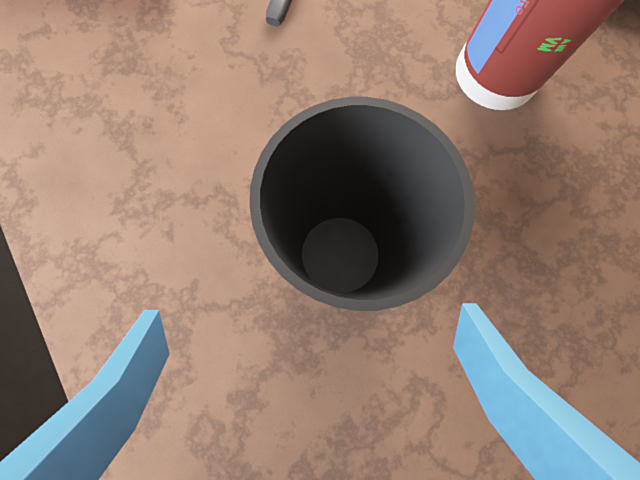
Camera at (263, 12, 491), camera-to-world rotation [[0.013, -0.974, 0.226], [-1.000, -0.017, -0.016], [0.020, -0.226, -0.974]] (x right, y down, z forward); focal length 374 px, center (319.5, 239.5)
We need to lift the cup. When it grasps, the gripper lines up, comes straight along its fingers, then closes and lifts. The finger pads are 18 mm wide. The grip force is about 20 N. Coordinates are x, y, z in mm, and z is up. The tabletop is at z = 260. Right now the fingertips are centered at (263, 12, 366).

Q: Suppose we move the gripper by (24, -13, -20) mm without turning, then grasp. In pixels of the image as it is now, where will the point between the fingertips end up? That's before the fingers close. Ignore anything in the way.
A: (346, 266)

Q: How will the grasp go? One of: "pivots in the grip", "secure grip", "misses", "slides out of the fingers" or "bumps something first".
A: secure grip

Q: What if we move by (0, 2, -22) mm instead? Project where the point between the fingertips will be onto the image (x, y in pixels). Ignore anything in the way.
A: (307, 329)

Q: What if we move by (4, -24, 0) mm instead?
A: (386, 319)

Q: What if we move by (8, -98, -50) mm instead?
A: (524, 313)

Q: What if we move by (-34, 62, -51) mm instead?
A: (167, 406)
